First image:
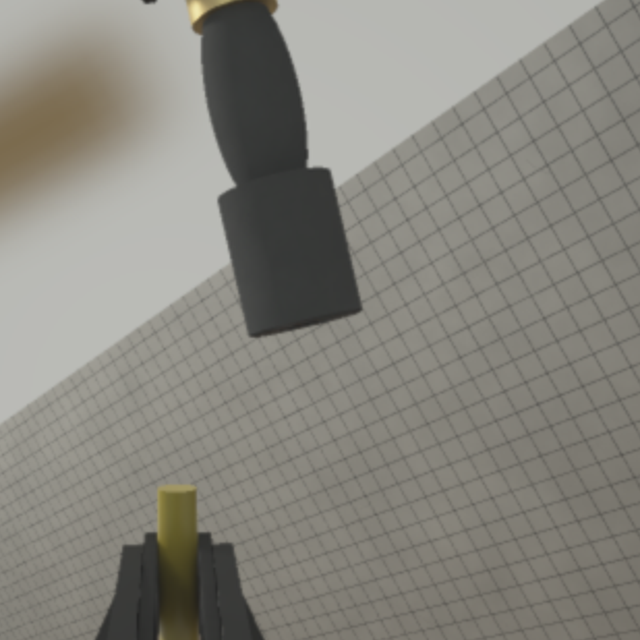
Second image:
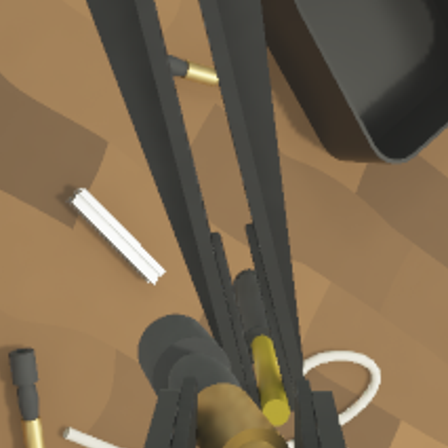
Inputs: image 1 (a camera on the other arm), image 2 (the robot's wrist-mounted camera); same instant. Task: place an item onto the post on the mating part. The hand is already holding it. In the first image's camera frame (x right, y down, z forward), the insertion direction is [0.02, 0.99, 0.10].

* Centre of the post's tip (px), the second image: [276, 412]
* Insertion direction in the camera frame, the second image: [-0.03, -0.14, 0.99]
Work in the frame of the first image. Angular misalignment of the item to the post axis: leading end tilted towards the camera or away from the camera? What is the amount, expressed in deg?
5.4° towards
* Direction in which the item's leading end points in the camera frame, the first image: [0.22, 0.97, -0.01]
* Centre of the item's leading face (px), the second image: [173, 349]
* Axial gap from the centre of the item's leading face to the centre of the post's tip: 23.7 mm
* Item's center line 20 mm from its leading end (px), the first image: [267, 159]
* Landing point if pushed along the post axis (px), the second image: [178, 323]
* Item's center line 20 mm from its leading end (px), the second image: [196, 382]
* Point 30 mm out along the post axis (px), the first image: [173, 277]
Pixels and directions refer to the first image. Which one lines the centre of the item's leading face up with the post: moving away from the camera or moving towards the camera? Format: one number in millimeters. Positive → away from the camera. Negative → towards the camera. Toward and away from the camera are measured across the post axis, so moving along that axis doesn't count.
22.6
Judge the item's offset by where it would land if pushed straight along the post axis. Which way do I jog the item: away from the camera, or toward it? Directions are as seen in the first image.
away
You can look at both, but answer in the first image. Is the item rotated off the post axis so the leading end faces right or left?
Right
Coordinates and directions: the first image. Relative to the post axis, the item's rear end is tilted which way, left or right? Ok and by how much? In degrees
12.3° left
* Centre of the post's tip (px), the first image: [176, 488]
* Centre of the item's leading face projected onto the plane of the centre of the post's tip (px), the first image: [305, 523]
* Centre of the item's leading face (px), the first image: [305, 325]
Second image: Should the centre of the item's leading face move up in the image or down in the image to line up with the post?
Down
